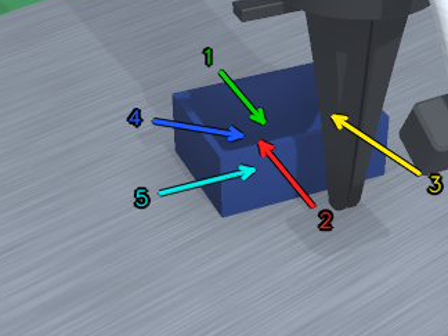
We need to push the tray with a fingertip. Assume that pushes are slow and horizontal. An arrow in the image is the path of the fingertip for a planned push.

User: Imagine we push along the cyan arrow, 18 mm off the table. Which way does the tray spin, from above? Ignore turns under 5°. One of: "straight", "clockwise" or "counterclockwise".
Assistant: counterclockwise
